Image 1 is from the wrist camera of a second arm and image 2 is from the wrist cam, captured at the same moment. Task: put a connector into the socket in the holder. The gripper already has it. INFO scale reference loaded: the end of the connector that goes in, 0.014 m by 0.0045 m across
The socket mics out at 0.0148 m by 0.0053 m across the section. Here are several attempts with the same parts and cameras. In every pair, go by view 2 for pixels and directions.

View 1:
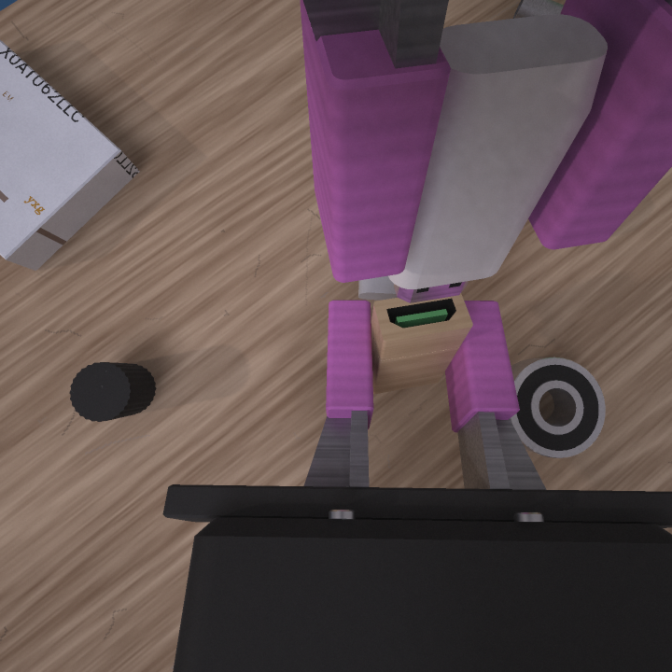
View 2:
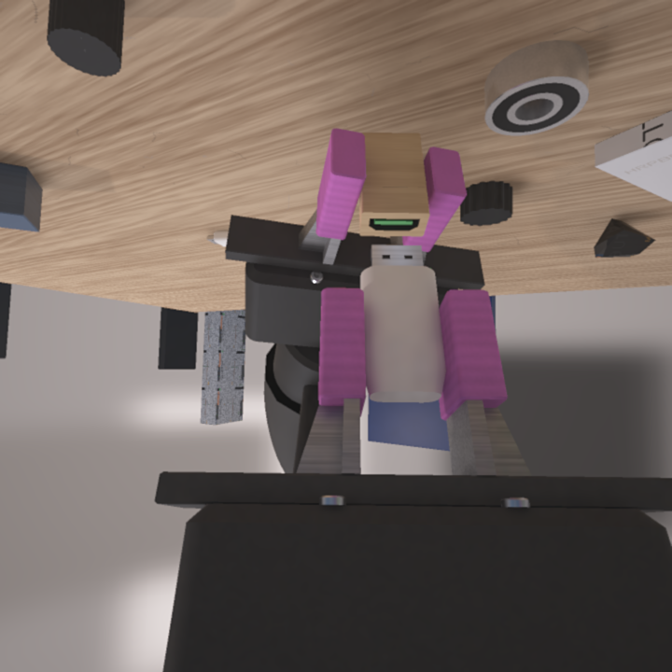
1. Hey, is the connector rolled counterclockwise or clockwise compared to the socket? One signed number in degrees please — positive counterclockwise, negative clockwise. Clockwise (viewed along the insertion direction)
0
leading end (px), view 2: [395, 249]

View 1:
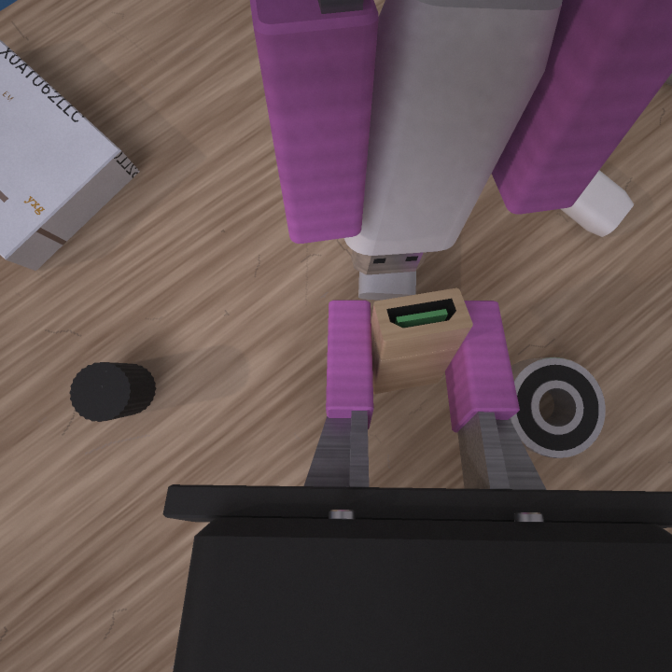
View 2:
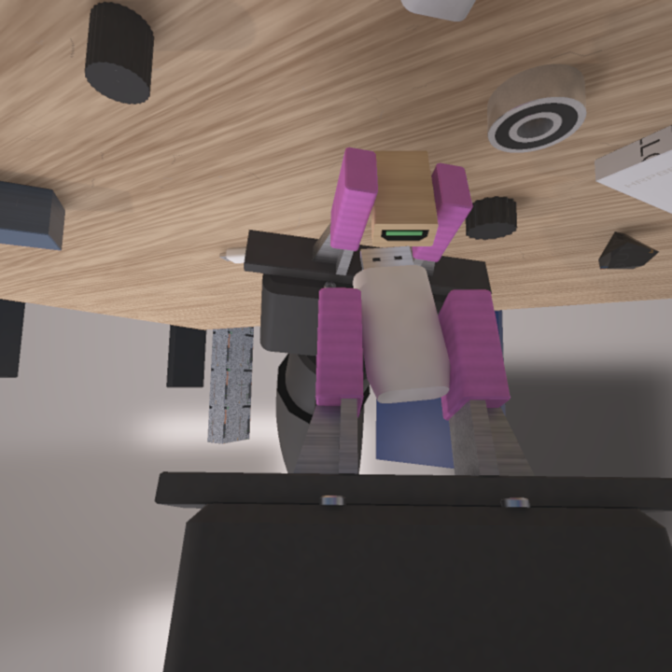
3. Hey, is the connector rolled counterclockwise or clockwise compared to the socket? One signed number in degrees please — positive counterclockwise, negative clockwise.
-1
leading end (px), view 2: [384, 252]
